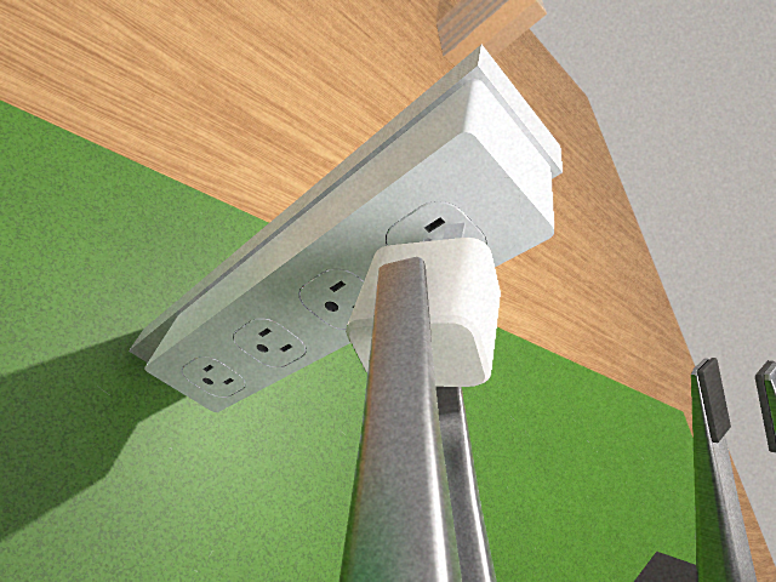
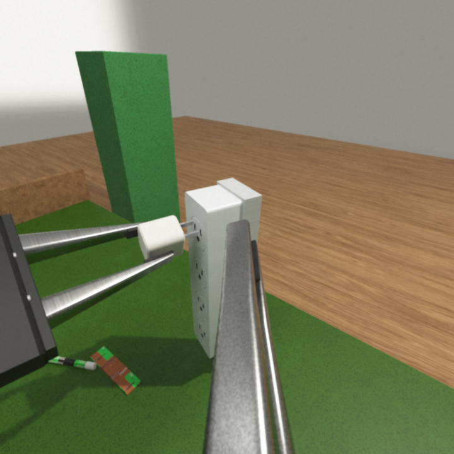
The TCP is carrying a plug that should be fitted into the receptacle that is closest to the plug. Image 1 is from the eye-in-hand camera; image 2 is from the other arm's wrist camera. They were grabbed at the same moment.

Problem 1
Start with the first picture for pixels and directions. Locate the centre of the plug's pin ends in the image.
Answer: [445, 241]
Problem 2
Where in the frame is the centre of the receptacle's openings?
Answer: [435, 243]
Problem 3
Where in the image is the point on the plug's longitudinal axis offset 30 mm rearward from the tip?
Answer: [430, 302]
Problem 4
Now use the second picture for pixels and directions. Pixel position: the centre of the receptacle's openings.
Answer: [197, 233]
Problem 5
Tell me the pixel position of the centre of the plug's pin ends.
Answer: [195, 230]
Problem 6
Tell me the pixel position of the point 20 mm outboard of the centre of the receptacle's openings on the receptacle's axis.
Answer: [179, 239]
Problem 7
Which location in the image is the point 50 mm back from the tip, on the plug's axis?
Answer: [144, 245]
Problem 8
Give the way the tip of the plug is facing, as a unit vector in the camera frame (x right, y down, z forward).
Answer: [0.87, -0.27, 0.42]
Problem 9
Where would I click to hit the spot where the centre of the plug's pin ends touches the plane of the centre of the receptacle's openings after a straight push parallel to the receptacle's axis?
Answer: [197, 229]
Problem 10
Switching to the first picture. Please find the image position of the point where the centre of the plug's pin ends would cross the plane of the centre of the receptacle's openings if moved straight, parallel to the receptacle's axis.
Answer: [446, 236]
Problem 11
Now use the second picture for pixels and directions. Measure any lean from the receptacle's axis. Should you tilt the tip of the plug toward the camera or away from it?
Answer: away
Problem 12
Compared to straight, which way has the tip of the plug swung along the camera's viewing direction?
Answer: Toward the camera
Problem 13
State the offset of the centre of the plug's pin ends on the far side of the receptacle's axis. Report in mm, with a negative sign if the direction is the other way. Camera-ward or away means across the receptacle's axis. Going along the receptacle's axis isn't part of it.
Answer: -2.9
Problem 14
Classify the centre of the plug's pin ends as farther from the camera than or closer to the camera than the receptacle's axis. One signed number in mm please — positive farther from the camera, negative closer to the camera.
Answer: -2.9
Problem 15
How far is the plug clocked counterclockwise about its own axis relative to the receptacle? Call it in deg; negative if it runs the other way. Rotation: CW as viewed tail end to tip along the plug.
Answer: -27
